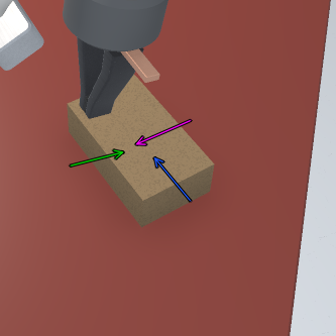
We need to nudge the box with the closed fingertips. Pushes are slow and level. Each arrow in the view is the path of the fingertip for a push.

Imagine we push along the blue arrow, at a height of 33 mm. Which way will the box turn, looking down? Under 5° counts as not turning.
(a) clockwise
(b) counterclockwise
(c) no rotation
c
